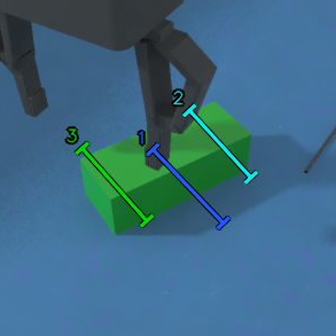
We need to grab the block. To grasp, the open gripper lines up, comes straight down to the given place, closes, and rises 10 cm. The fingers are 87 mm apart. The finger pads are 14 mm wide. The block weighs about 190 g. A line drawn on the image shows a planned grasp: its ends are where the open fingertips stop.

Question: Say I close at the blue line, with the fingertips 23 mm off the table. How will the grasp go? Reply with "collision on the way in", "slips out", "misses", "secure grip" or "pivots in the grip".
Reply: collision on the way in
